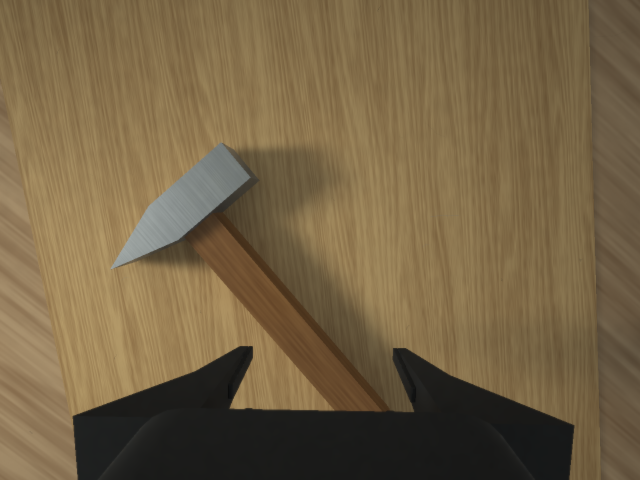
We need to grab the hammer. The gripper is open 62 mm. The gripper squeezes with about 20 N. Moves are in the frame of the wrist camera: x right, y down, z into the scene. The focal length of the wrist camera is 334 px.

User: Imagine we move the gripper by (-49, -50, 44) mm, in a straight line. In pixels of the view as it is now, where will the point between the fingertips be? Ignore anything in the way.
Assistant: (237, 239)

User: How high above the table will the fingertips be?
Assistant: 4 mm

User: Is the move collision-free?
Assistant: No

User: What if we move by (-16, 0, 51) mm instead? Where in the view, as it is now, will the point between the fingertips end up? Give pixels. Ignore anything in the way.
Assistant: (295, 323)

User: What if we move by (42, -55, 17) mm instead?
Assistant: (406, 229)
